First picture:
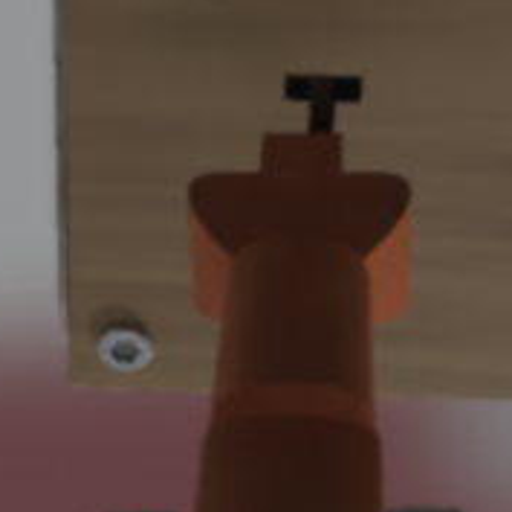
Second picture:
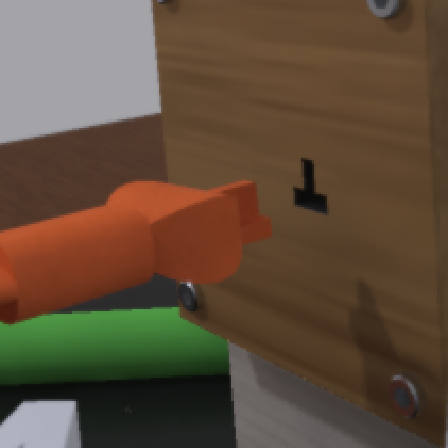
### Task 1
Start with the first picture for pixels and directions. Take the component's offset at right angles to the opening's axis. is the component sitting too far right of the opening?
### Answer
no
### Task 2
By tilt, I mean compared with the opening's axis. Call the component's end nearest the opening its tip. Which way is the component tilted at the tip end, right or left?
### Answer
Right
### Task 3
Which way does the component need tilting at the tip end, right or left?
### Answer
Left
